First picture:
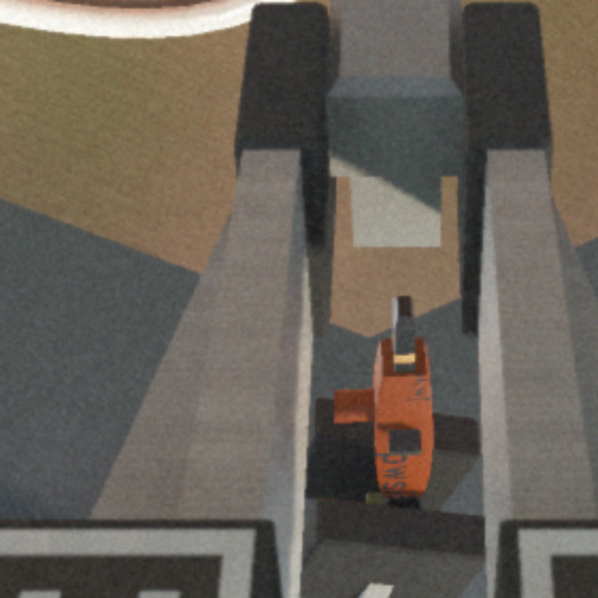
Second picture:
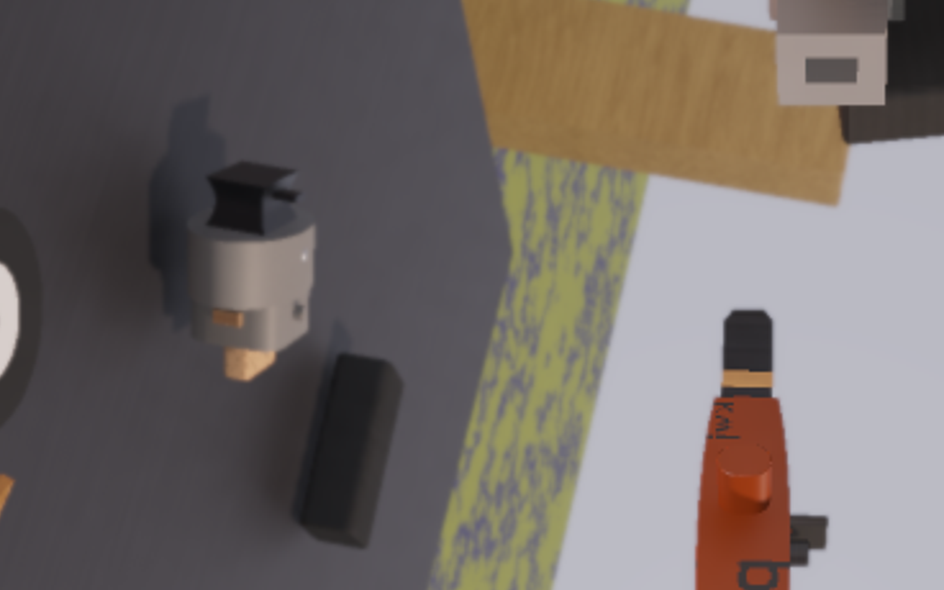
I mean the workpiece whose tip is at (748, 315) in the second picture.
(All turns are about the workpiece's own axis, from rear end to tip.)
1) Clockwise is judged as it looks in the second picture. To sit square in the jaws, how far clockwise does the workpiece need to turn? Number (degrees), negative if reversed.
0

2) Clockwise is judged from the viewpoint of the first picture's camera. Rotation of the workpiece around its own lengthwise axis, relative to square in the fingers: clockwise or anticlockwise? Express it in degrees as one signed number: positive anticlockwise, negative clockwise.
0
